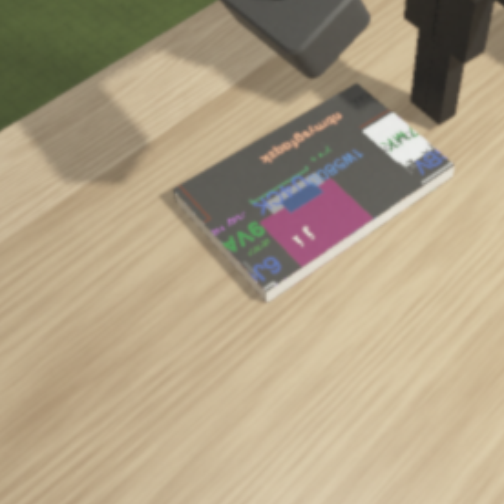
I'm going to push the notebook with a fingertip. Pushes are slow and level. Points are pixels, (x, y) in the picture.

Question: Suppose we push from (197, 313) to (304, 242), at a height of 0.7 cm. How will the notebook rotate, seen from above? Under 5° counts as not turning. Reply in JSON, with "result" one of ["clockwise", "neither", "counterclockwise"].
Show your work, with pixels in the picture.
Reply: In the picture, it goes mostly right.
The center of mass is at (316, 182).
The push's line passes below the center of mass.
Pushing right, below the center of mass, turns it counterclockwise.
Answer: {"result": "counterclockwise"}
